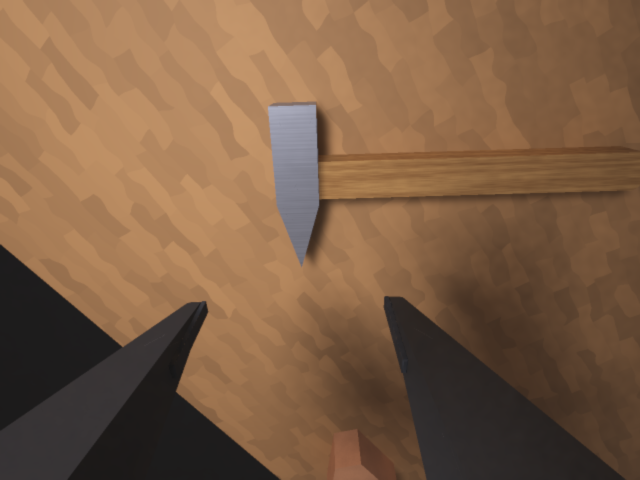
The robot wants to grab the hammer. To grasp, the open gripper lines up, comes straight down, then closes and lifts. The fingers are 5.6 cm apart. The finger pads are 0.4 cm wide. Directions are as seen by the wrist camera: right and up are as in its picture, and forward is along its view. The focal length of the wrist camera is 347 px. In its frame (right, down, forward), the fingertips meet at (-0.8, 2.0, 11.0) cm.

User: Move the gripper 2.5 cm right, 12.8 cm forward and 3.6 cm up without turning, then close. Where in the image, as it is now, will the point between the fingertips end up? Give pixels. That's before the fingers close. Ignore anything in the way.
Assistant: (344, 217)

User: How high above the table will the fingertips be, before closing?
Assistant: 1.0 cm

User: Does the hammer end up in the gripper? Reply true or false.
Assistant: false

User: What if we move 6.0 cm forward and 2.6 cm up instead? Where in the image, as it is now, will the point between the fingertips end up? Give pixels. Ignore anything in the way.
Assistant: (304, 228)

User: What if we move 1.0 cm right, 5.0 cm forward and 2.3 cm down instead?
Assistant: (324, 334)

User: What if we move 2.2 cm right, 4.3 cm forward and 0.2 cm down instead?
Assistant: (353, 290)

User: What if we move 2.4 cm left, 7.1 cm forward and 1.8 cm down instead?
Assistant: (259, 313)

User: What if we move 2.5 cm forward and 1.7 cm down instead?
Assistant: (299, 335)

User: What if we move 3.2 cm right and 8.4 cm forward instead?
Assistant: (362, 276)

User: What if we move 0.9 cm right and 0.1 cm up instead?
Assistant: (325, 300)

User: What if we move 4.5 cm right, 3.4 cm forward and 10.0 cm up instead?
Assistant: (410, 48)
